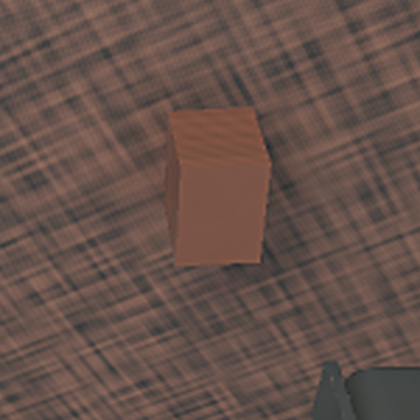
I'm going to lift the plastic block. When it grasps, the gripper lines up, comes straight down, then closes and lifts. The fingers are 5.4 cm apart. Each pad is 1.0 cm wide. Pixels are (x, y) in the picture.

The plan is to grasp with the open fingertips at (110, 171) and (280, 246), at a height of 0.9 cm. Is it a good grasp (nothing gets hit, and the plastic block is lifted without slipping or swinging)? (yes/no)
yes
